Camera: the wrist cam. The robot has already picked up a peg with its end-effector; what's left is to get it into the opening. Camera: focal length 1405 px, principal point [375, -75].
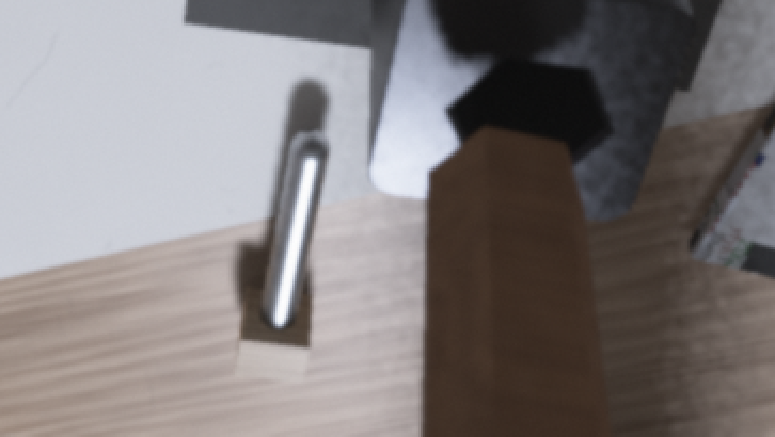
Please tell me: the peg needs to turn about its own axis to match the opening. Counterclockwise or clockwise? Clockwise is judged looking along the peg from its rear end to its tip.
counterclockwise

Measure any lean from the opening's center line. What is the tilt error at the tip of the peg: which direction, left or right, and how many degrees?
Right, 2°

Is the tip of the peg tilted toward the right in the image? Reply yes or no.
yes

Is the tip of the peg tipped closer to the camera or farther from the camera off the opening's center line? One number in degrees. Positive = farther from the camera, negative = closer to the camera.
+3

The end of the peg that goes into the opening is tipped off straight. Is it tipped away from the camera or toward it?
away

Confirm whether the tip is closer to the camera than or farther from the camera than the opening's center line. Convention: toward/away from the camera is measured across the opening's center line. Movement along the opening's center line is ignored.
closer

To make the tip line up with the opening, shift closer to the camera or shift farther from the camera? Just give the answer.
farther

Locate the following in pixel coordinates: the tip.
[505, 188]

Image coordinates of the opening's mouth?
[530, 121]

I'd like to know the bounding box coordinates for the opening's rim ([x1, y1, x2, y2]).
[455, 64, 604, 175]

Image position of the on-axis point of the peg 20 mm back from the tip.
[511, 305]

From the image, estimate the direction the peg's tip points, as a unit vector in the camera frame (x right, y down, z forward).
[0.05, -0.51, 0.86]

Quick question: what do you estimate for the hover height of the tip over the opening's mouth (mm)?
15.2

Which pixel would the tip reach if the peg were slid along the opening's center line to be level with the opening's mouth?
[498, 110]
